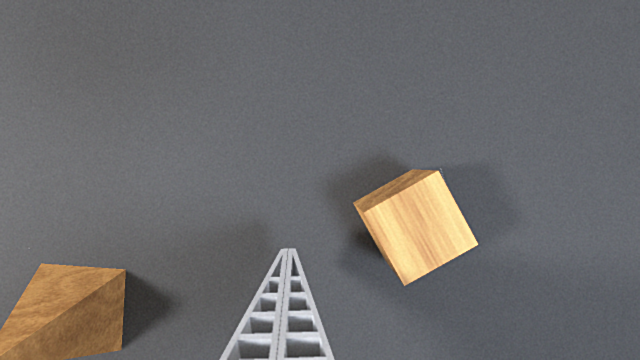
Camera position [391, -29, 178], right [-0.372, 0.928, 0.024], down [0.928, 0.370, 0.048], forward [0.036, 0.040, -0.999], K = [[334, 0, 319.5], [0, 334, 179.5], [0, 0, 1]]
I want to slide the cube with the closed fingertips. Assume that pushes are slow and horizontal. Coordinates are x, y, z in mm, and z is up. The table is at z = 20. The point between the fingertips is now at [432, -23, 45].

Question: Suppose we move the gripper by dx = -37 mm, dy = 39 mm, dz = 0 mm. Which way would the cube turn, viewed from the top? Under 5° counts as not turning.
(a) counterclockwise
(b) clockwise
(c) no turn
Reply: b
